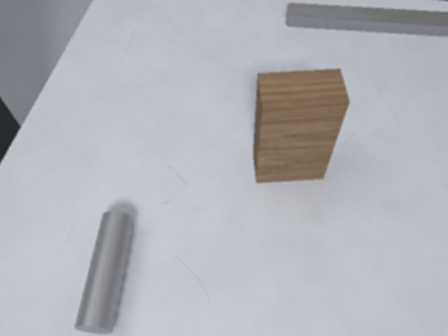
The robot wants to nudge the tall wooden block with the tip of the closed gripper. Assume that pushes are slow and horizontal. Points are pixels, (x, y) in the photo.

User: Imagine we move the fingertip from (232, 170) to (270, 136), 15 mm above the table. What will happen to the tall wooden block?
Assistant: It slides, and turns clockwise by about 45° (seen from above).
